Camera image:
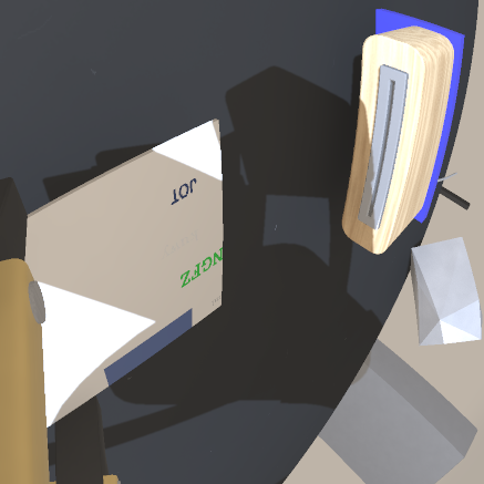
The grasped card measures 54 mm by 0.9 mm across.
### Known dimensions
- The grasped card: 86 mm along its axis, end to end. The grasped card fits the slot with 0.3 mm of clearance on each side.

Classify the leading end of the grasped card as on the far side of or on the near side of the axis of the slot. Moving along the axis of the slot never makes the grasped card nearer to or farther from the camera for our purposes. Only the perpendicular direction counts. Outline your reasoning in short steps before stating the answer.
Tip at x=222, y=226, slot at x=381, y=154
Gap along the axis ≈ 81.6 mm
Pushed straight in, it lands at x=370, y=128
Its miss has a component of 4.9 px to the near side
Scale that way ≈ 2.22 px/mm
Offset = 4.9 / 2.22 = 2.2 mm
=> near side
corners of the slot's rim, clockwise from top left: x=389, y=83, x=393, y=84, x=370, y=215, x=367, y=214
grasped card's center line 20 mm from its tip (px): x=158, y=267
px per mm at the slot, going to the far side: 2.2
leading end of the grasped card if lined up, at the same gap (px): x=240, y=262
